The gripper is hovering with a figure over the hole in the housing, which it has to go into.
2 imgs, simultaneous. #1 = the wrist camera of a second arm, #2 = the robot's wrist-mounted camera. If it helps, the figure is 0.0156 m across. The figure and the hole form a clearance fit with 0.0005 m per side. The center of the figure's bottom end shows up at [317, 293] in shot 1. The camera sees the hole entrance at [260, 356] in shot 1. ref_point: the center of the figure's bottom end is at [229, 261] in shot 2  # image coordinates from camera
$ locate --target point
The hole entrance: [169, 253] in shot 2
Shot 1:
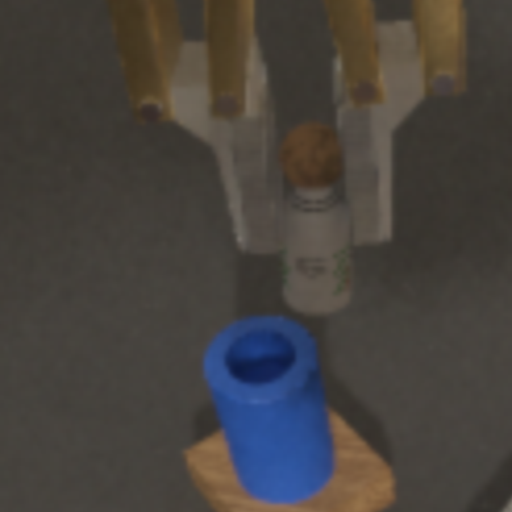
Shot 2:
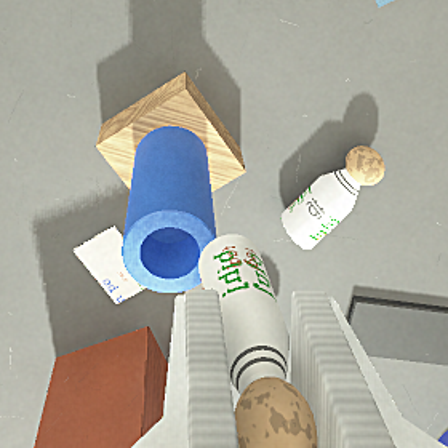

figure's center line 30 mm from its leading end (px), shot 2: [261, 381]
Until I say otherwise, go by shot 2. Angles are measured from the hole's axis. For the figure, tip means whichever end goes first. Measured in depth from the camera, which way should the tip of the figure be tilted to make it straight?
Toward the camera
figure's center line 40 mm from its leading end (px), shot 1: [312, 151]
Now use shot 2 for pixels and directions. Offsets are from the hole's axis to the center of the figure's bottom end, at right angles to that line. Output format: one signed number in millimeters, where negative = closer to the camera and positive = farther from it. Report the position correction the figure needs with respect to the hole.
7.1
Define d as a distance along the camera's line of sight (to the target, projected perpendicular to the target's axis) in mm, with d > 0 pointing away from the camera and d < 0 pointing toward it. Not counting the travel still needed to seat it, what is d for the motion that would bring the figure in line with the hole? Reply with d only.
7.1
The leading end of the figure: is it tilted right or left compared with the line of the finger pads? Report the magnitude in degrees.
left, 5°
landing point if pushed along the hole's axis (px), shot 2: [224, 228]
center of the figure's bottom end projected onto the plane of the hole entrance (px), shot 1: [322, 325]
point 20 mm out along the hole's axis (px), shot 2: [168, 321]
